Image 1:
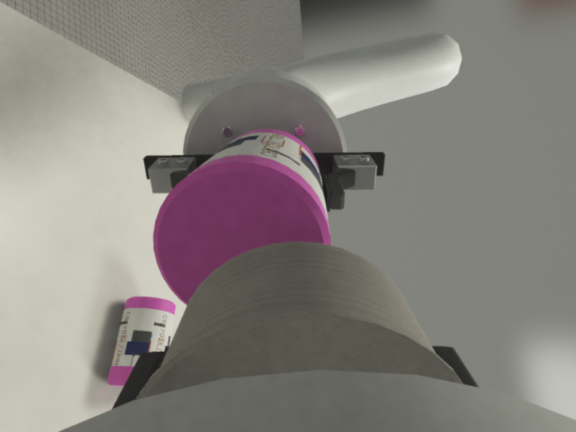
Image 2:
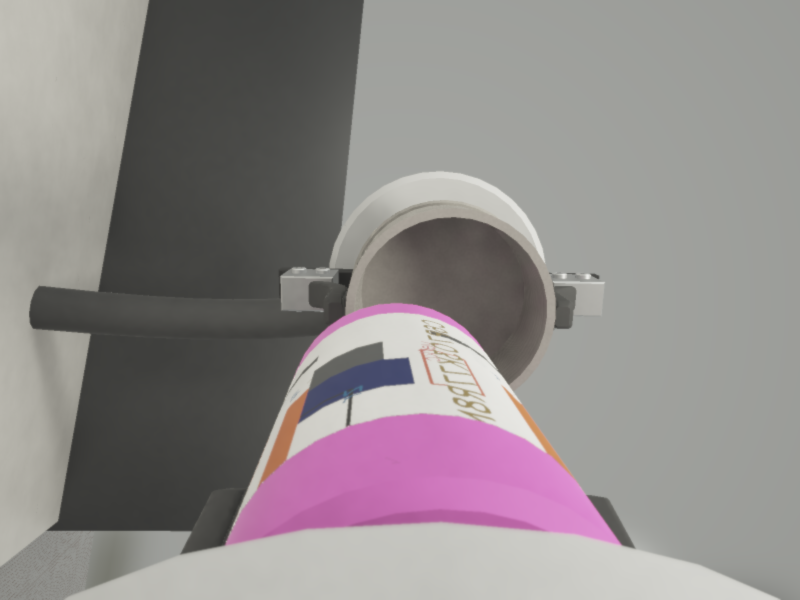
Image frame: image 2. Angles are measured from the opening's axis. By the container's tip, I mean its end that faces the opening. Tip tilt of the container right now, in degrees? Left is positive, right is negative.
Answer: +3°
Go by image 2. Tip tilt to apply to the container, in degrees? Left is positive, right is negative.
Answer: -3°
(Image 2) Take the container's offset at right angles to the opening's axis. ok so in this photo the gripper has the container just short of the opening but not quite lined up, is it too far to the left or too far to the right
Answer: too far to the left
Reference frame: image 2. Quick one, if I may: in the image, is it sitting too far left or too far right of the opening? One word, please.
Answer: left
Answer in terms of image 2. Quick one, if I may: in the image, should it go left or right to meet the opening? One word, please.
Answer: right
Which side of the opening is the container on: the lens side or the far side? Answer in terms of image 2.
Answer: the far side
